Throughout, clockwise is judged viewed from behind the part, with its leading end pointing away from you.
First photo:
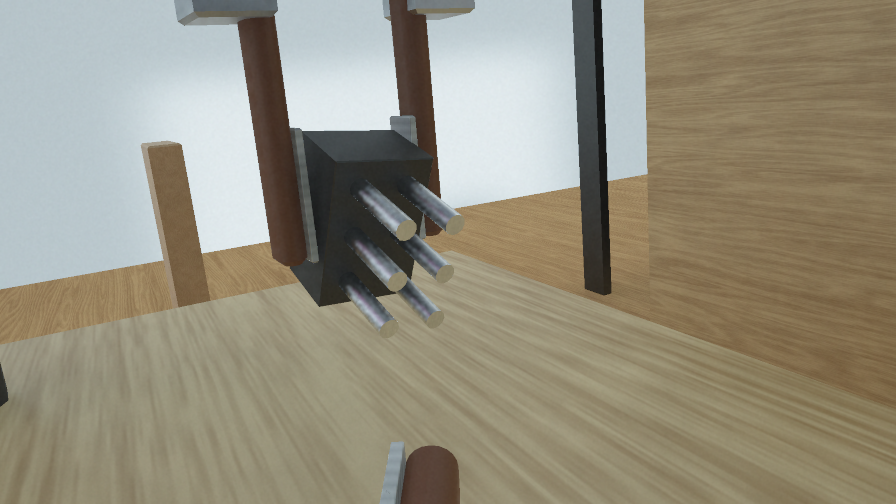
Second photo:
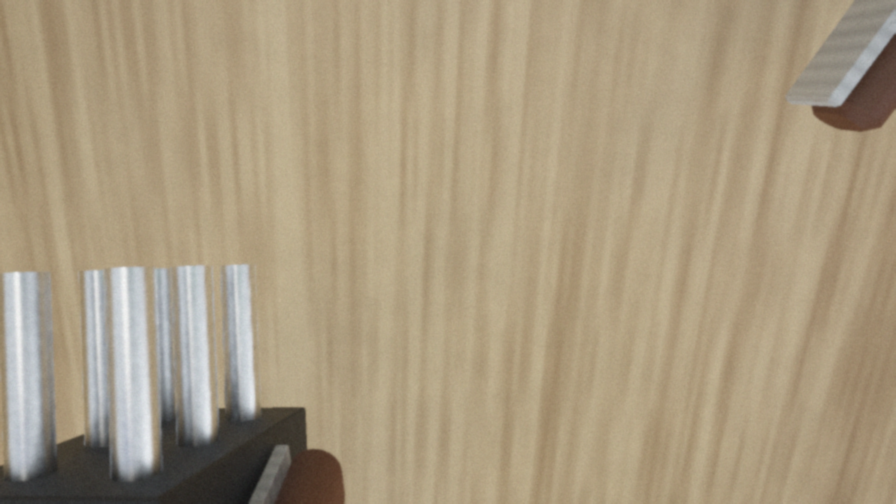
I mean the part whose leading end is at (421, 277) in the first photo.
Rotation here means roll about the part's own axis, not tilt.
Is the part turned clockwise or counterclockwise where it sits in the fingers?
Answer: counterclockwise
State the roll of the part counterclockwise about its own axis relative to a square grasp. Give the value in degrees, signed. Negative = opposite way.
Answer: 6
